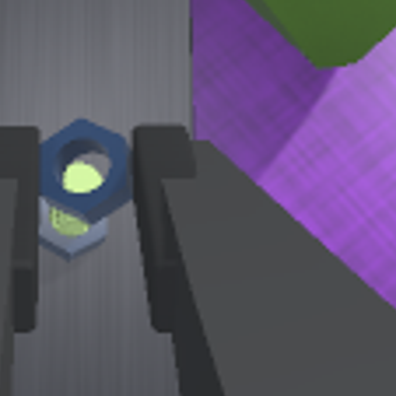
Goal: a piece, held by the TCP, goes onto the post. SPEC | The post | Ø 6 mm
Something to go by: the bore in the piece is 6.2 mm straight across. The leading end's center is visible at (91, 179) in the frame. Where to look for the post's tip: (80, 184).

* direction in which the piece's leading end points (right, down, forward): [0.23, 0.30, 0.93]
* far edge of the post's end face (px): (86, 163)
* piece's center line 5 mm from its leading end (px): (81, 165)
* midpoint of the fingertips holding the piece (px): (85, 154)
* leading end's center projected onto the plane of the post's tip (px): (78, 219)

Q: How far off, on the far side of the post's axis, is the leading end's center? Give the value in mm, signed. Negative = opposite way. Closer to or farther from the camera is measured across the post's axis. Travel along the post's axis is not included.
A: -4.5

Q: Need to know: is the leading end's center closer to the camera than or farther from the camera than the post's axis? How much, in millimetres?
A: 4.5 mm closer
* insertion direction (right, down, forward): [-0.06, 0.29, 0.95]

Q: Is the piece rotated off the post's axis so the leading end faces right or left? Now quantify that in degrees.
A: 16 degrees right

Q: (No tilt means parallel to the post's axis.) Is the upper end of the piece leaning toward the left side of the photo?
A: Yes
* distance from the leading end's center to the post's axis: 4.6 mm
